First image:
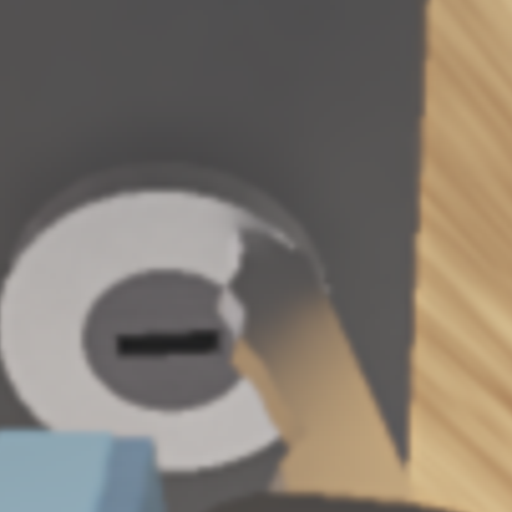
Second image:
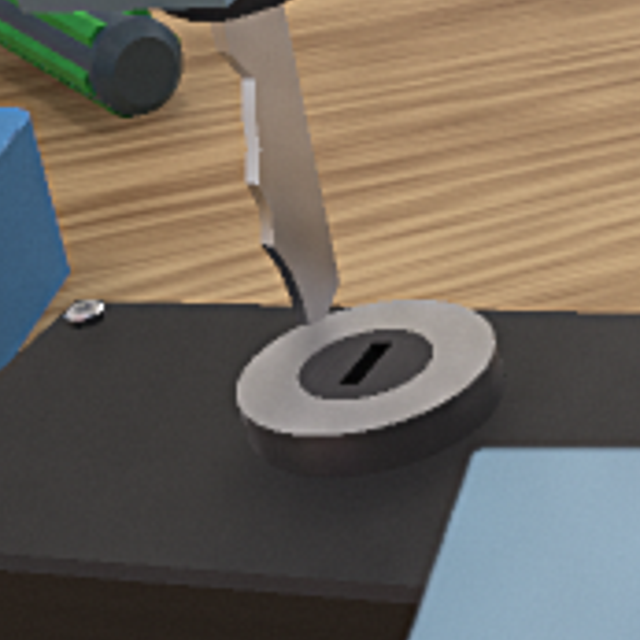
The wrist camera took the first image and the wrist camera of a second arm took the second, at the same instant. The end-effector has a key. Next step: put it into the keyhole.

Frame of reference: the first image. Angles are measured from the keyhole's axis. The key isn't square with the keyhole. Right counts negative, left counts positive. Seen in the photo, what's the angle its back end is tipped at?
-8°
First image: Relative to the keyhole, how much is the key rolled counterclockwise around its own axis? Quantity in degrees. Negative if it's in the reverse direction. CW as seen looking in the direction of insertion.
-18
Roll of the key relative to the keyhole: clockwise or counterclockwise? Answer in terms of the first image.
Clockwise
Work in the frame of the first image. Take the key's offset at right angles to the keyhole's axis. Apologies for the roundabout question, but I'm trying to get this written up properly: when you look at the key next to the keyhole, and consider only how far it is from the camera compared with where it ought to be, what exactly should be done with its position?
Move it farther from the camera
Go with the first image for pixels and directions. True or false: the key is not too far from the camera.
True
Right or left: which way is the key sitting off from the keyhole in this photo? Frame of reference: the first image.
right
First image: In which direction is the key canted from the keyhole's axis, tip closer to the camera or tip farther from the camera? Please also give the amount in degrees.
1° farther
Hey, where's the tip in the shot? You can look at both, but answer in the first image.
[247, 239]
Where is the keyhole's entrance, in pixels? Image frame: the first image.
[169, 343]
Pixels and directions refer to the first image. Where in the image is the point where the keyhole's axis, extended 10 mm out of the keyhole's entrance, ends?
[167, 418]
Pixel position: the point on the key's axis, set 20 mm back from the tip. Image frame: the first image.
[303, 390]
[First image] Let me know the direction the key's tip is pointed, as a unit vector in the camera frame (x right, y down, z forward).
[-0.24, -0.64, 0.73]
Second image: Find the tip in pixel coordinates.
[311, 320]
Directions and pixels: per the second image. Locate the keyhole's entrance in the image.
[365, 363]
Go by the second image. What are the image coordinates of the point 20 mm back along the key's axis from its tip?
[272, 135]
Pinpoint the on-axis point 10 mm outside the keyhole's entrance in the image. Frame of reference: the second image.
[341, 276]
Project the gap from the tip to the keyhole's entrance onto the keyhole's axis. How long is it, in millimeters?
1 mm
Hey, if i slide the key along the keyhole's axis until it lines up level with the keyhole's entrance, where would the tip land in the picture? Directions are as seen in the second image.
[313, 327]
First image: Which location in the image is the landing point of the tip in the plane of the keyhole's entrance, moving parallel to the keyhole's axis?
[247, 233]
